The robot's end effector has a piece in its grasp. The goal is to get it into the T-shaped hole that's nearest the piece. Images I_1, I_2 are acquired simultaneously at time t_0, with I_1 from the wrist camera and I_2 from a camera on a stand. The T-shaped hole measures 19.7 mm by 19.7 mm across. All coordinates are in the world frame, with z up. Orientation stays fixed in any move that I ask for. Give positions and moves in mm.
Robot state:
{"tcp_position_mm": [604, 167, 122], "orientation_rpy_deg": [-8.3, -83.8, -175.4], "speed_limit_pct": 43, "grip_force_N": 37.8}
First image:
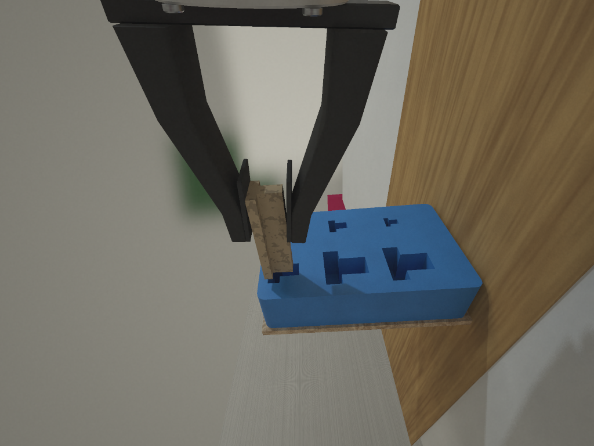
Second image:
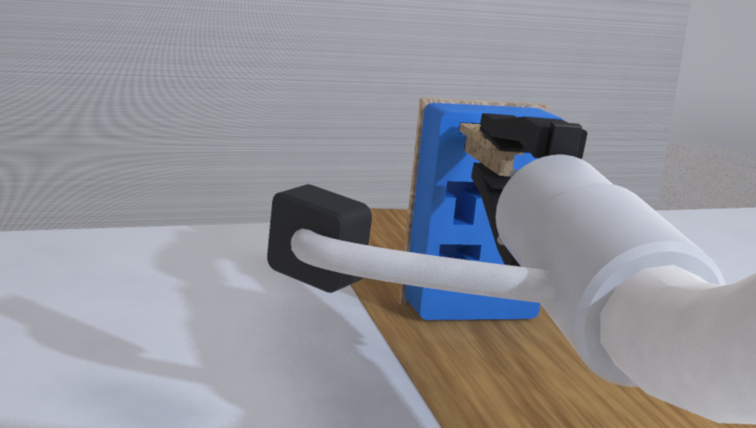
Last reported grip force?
37.8 N

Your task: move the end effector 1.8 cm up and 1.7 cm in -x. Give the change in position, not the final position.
[-17, 0, 18]
